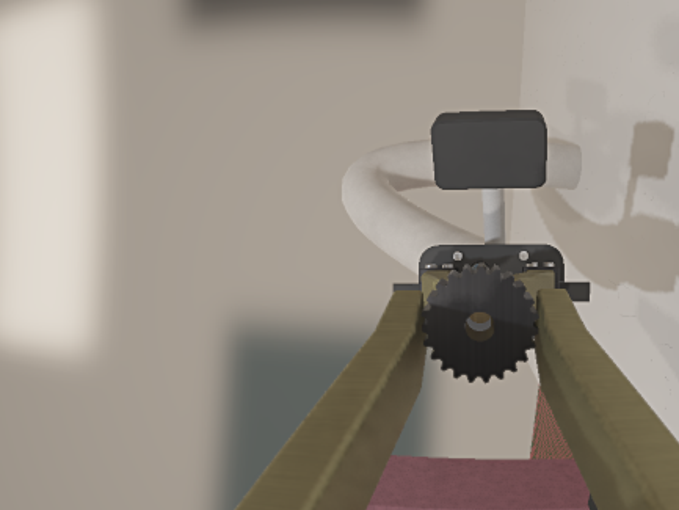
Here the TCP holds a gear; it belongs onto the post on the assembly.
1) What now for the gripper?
It's lined up and straight, so slide it straight on.

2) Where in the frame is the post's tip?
[480, 311]

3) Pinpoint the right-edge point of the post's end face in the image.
[492, 311]

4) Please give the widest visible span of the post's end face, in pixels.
25 px

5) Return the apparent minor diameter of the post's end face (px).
24 px

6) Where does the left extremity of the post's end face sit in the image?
[467, 311]

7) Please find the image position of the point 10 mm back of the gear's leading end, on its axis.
[480, 325]

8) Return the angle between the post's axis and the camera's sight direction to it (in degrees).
11 degrees

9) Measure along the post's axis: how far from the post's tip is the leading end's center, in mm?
Unclear when looking along the axis: roughly 1 to 16 mm. A side view would help.

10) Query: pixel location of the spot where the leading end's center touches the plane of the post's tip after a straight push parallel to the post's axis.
[479, 310]

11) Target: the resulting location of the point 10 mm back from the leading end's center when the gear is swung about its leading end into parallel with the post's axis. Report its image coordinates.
[480, 325]

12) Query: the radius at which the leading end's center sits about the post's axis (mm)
0.1 mm
